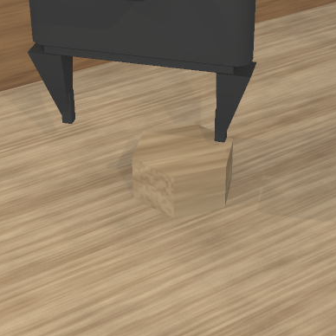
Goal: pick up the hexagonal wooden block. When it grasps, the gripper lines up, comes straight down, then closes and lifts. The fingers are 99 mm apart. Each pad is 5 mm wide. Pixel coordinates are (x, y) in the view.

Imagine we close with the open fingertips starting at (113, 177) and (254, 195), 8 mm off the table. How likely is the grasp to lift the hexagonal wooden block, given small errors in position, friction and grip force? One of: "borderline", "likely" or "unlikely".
likely
